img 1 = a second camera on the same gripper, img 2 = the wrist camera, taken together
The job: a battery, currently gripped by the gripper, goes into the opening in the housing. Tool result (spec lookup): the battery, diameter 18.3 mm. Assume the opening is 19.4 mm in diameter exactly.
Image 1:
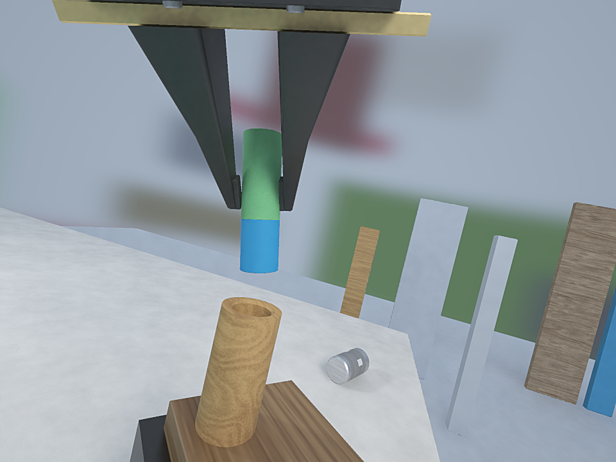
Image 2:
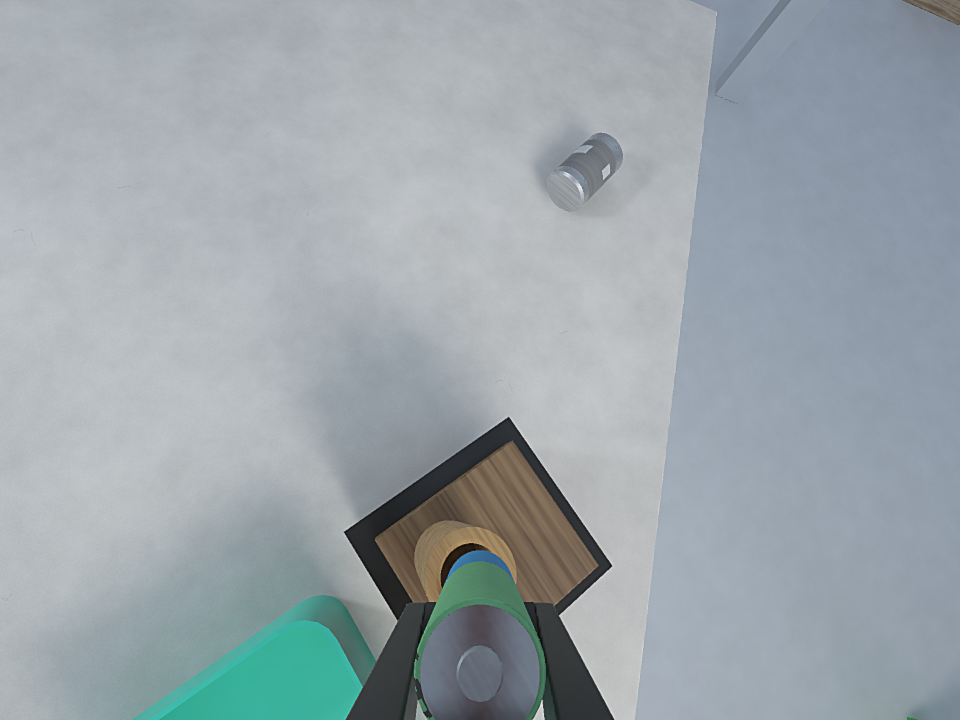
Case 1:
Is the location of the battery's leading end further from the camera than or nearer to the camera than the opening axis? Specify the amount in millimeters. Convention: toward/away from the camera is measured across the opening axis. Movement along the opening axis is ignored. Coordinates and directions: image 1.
Further, 0.4 mm
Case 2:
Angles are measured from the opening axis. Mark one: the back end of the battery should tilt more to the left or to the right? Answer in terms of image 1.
right
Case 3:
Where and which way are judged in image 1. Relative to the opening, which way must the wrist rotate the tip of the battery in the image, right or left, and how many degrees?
Left, 11 degrees
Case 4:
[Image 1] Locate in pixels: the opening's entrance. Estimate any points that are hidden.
[252, 307]
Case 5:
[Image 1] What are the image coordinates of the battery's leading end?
[259, 270]
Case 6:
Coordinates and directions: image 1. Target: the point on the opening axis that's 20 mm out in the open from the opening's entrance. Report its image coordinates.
[261, 267]
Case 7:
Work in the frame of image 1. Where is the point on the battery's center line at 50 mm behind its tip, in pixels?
[262, 165]
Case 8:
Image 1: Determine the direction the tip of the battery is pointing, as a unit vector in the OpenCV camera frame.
[-0.04, 1.00, 0.05]
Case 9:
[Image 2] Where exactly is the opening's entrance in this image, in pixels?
[471, 576]
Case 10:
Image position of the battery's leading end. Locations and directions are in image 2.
[480, 586]
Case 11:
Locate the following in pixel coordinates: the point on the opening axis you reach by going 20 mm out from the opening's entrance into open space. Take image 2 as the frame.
[484, 587]
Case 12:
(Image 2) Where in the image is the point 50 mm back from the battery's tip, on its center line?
[480, 639]
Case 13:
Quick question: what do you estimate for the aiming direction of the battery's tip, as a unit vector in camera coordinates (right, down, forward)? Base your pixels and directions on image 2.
[0.00, 0.30, 0.95]
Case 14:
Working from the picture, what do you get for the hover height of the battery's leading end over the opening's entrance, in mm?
18.5 mm
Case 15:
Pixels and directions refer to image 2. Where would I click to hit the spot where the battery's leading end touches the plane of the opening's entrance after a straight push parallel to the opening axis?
[468, 575]
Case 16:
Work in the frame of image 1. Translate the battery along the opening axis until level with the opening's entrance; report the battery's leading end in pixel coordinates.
[250, 306]
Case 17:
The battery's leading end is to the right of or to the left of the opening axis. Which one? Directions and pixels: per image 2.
Left
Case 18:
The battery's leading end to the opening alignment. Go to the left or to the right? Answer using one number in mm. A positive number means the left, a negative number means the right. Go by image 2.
-0.9
